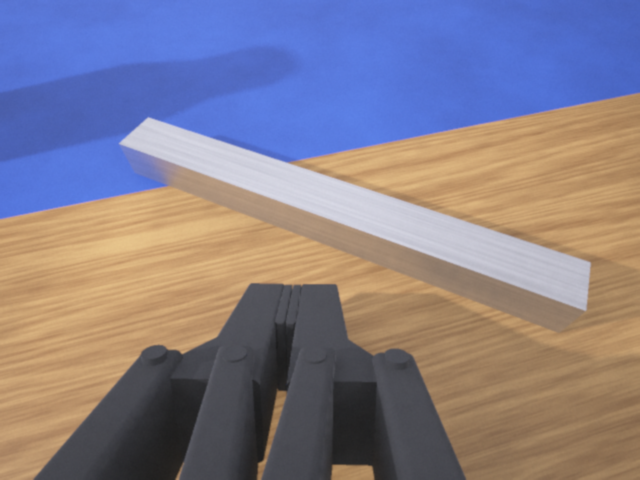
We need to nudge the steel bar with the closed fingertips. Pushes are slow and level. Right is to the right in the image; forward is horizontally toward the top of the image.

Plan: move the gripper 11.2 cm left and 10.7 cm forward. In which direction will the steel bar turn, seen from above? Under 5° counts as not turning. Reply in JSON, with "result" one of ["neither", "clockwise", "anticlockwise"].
{"result": "neither"}

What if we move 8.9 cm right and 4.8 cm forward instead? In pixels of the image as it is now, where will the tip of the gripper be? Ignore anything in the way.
(551, 187)

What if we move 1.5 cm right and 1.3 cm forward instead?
(343, 274)
